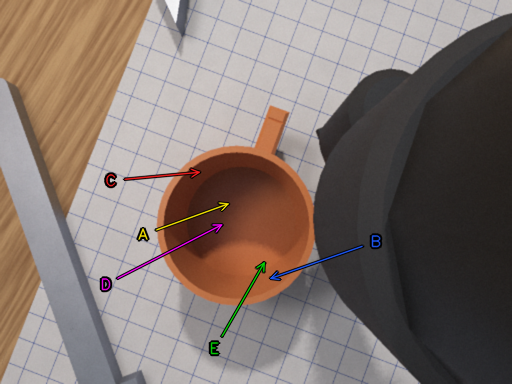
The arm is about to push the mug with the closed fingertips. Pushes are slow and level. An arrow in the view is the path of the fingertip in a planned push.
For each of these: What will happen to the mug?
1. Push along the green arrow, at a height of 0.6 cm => It slides, and turns counterclockwise by about 20° (seen from above).
